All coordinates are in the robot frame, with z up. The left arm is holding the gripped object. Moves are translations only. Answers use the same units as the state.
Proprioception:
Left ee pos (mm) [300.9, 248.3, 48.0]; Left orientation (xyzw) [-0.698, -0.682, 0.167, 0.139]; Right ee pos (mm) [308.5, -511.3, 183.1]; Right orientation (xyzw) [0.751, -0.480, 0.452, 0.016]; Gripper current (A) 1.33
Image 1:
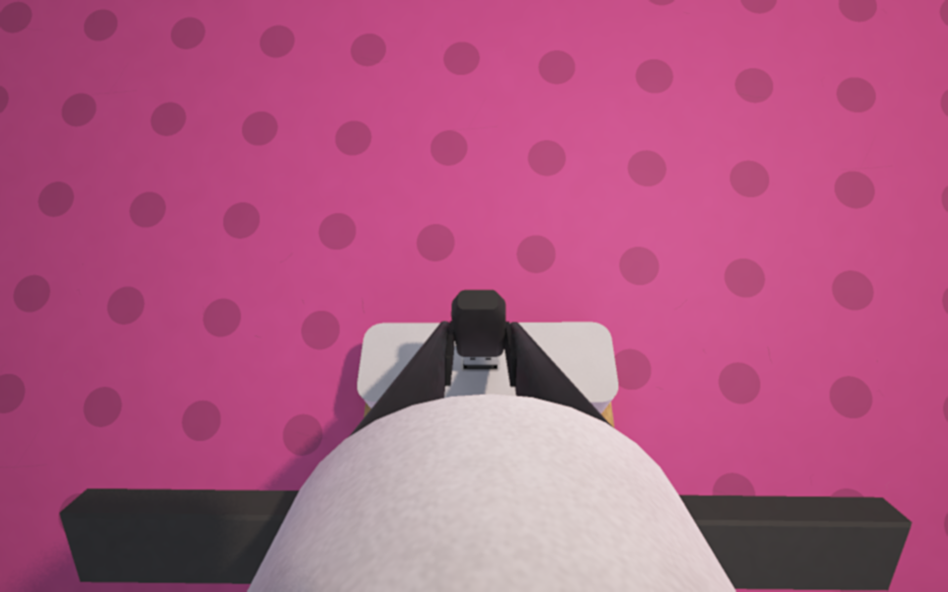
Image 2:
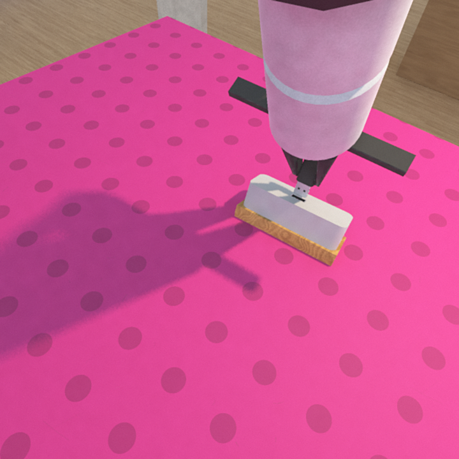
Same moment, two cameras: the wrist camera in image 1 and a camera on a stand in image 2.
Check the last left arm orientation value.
[-0.698, -0.682, 0.167, 0.139]
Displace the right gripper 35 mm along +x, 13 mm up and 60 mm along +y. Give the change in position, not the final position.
[35.0, 60.0, 13.0]
